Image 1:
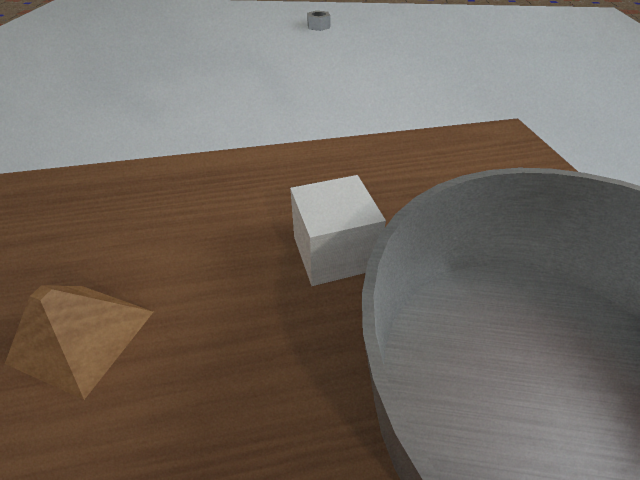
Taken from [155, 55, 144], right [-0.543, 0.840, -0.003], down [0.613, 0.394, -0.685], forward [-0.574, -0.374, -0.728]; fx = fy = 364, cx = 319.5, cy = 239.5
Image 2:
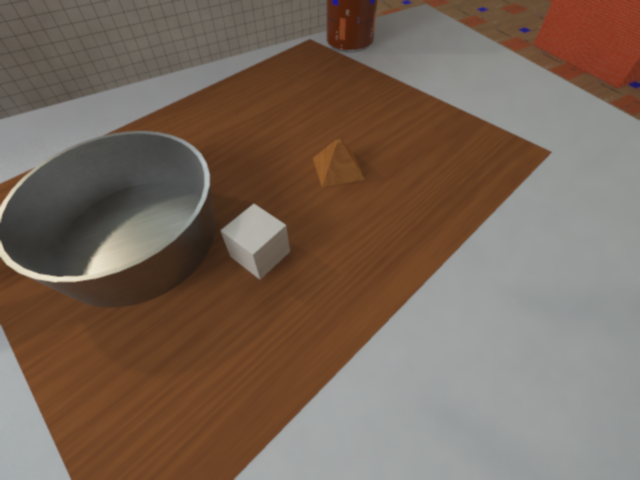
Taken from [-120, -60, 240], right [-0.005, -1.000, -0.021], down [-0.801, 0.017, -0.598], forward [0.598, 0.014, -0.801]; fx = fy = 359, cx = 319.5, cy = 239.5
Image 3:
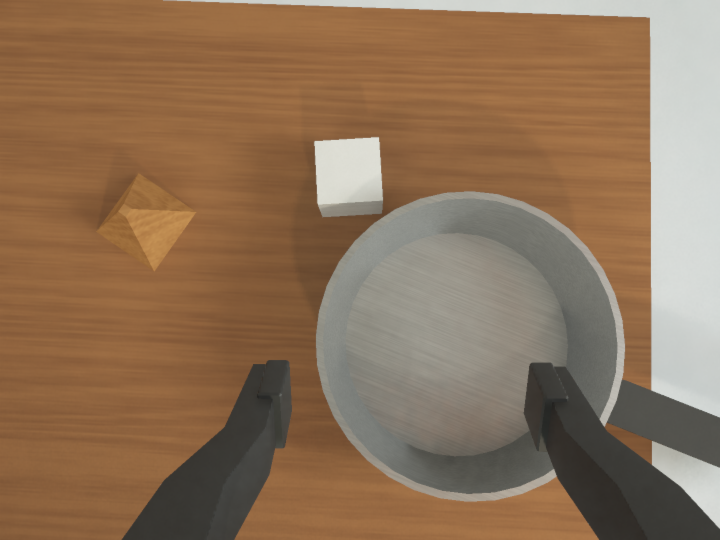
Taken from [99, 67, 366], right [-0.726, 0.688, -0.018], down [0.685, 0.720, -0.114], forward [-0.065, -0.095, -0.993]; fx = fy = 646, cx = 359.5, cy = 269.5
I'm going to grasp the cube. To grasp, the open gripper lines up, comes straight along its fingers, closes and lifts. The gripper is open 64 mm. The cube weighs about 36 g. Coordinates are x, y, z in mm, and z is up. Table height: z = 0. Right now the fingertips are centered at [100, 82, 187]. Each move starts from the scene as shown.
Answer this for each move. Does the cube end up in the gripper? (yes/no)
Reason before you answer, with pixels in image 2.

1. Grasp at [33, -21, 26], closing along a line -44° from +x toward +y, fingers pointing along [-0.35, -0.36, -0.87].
Open fingertips: [237, 275] and [302, 222]
Their height above the table: 26 mm
Way in: clear.
The fingers overlap it by 13 mm from their tips.
Width at the pads: 34 mm
Once gripped, the pads press on it head-on.
Weight: about 36 g
Center of mass: [257, 241]
The pads can hold that.
Answer: yes

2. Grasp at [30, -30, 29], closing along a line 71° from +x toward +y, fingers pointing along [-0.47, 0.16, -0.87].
Open fingertips: [242, 238] and [324, 260]
Their height above the table: 29 mm
Way in: a finger hits the cube at [247, 221].
Answer: no
